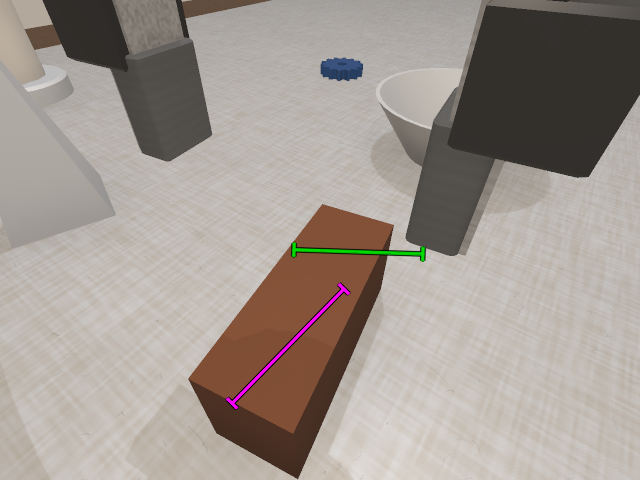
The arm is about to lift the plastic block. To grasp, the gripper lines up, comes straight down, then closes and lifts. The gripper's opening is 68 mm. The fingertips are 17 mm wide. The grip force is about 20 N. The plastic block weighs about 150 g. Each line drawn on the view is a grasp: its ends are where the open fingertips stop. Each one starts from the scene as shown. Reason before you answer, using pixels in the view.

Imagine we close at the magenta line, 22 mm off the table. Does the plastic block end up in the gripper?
Open fingertips: (232, 403) and (343, 288)
Way in: a finger hits the plastic block at (236, 394).
Answer: No.

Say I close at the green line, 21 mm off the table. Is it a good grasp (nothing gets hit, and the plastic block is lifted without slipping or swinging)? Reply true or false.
Open fingertips: (293, 249) and (422, 253)
Way in: clear.
The fingers overlap it by 26 mm from their tips.
They meet a corner or a slope.
That's too steep for friction to hold.
Answer: false
